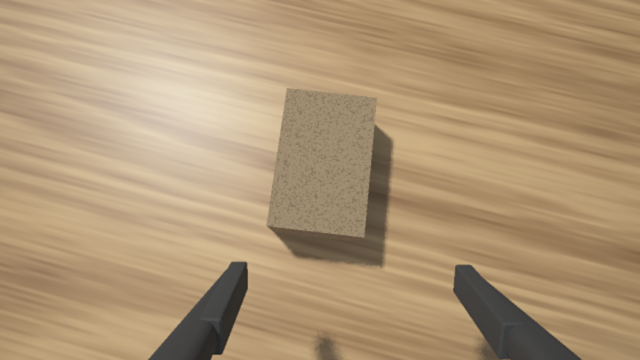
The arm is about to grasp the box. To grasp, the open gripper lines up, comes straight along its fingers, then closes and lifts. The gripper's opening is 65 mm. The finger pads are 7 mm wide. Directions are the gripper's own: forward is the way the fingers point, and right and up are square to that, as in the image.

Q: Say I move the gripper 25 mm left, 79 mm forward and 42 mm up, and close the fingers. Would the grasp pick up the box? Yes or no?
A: No
